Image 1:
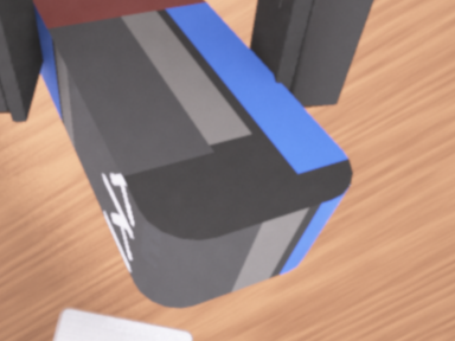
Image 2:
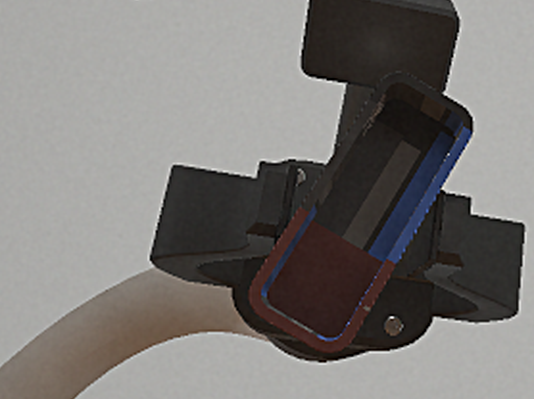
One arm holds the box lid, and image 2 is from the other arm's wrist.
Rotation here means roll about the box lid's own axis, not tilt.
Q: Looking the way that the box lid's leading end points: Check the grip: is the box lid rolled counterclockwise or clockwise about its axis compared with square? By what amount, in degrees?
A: counterclockwise, 22.0°
